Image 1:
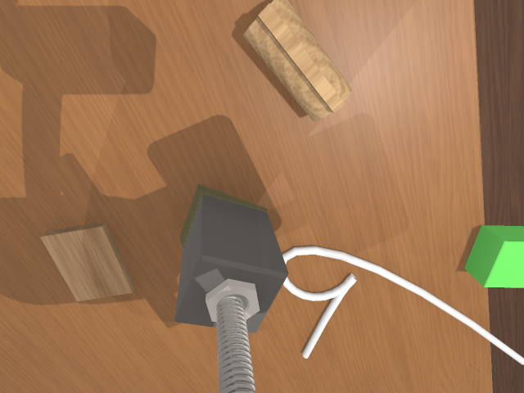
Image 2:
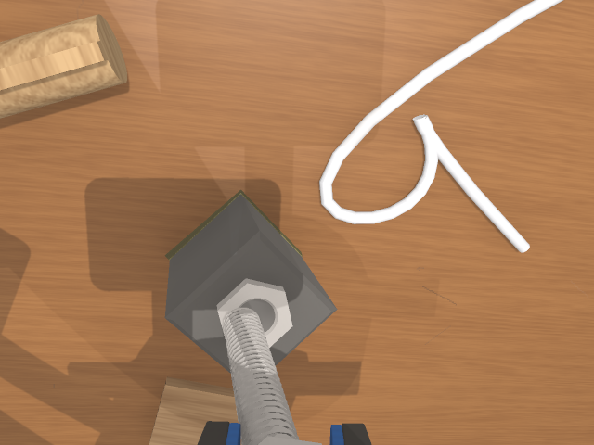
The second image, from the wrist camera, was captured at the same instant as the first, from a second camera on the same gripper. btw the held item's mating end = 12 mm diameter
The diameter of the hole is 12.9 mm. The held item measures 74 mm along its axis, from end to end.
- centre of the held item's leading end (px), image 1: (230, 305)
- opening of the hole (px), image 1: (233, 306)
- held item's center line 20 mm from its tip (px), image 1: (233, 348)
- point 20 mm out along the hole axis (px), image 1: (237, 346)
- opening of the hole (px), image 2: (256, 318)
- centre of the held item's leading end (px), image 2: (241, 323)
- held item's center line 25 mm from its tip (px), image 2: (252, 366)
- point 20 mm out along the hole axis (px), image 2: (265, 349)
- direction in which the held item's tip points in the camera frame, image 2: [-0.22, -0.26, 0.94]
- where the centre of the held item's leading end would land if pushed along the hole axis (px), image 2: (240, 318)
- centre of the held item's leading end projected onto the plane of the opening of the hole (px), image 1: (229, 298)
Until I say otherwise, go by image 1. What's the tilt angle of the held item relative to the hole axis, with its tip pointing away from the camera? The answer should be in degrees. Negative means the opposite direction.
0
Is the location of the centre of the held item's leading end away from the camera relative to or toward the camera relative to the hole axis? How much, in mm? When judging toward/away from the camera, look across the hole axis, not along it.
5 mm toward
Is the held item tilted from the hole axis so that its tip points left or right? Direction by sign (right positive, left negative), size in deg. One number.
0
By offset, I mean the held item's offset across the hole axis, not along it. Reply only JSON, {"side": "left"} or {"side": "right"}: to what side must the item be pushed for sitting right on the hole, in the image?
{"side": "right"}
